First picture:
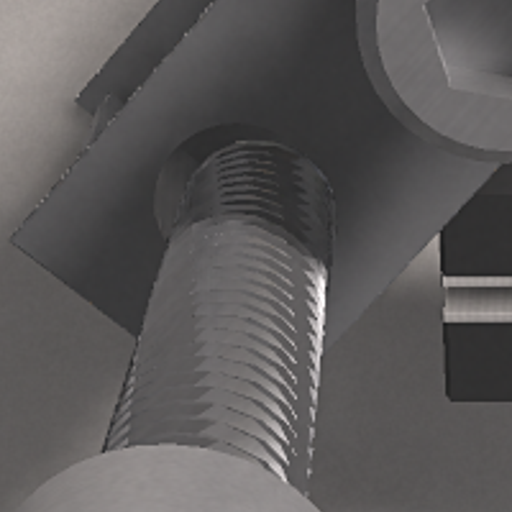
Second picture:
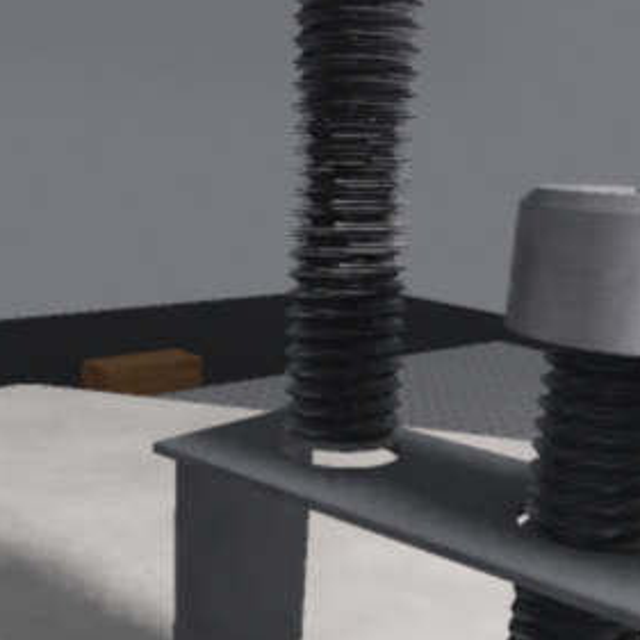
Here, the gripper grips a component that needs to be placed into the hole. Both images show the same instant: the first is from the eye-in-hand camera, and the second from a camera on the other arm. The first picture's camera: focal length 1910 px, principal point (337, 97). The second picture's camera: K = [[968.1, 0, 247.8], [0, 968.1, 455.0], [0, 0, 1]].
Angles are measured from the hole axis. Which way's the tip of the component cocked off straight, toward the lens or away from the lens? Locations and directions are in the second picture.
Toward
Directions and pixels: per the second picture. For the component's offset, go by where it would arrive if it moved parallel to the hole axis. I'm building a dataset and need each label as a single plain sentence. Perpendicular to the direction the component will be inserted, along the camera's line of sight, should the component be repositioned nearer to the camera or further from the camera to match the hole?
It should be repositioned further from the camera.
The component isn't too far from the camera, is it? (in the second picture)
No, it isn't.
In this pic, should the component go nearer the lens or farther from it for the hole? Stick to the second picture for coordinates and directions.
Farther
